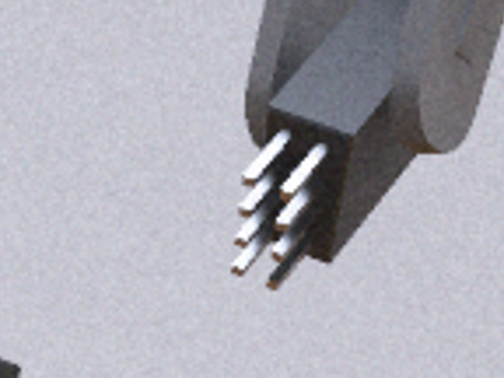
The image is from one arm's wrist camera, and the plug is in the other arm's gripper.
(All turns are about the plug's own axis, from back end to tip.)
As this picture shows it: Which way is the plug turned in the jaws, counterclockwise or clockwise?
Clockwise
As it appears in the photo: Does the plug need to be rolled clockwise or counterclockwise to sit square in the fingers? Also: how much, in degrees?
Counterclockwise, 24.0°
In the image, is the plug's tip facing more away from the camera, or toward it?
Toward
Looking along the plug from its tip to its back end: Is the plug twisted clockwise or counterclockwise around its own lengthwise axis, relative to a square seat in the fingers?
Clockwise
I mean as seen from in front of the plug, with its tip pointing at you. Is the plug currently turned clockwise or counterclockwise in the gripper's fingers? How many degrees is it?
Clockwise, 24.0°
